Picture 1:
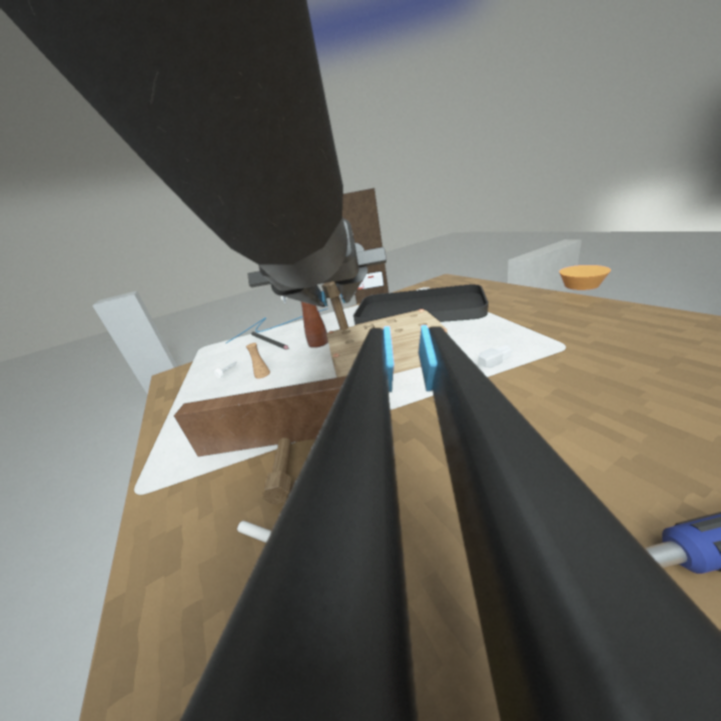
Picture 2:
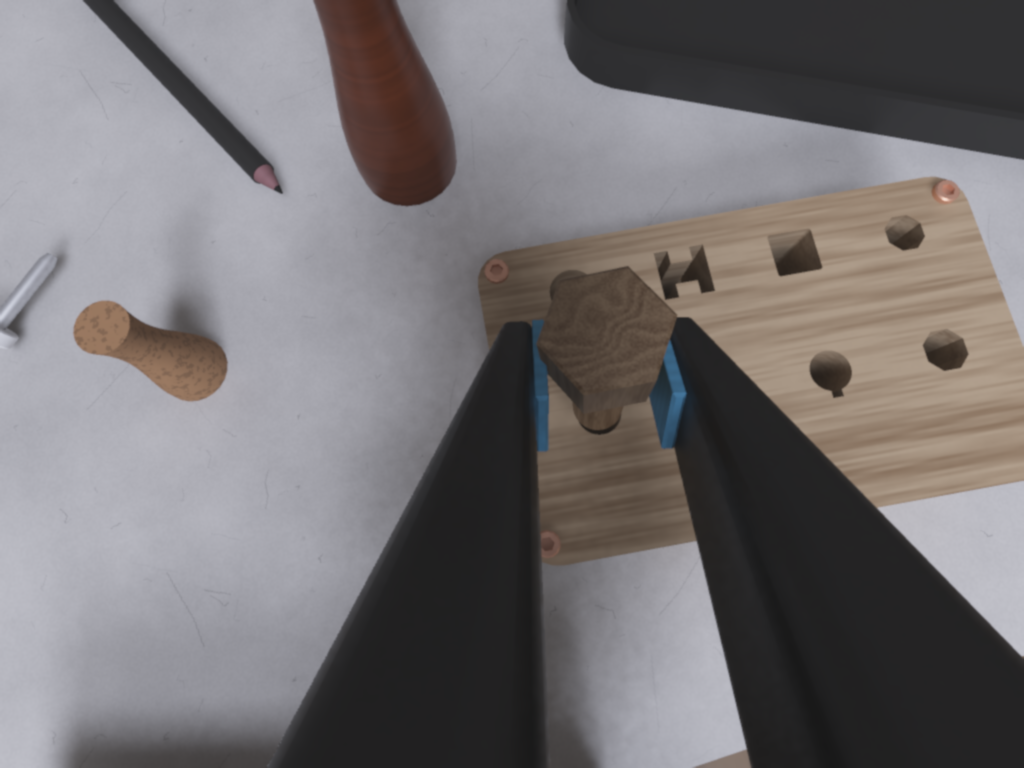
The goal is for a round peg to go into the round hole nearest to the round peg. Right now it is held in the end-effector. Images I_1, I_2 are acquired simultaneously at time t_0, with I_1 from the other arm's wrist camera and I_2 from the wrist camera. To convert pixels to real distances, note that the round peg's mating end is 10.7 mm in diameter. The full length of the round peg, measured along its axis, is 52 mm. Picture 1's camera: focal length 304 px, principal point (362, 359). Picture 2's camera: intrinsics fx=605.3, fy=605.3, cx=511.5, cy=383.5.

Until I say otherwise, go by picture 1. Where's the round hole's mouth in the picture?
(349, 341)

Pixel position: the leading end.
(344, 328)

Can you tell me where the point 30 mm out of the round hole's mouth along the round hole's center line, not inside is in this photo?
(344, 317)

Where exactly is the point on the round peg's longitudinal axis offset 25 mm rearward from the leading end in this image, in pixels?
(337, 307)

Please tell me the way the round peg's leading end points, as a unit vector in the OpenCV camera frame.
[0.26, 0.86, 0.44]

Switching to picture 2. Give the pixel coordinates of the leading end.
(597, 405)

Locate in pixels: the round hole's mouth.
(598, 412)

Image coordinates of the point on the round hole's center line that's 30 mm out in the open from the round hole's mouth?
(616, 386)

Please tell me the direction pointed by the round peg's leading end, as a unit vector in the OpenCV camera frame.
[0.11, 0.23, 0.97]

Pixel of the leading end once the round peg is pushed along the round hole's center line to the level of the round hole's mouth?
(589, 418)

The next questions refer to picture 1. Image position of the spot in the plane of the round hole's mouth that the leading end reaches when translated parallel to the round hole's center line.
(347, 342)

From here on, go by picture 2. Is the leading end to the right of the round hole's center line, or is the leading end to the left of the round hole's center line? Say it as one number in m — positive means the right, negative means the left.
-0.0024

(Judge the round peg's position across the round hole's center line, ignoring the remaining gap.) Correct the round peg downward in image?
No

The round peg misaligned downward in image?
Yes

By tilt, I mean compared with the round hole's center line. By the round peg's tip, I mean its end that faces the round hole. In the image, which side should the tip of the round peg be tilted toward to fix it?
Left

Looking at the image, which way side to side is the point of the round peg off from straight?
Right

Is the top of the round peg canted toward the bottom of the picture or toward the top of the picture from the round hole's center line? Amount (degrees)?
1° up
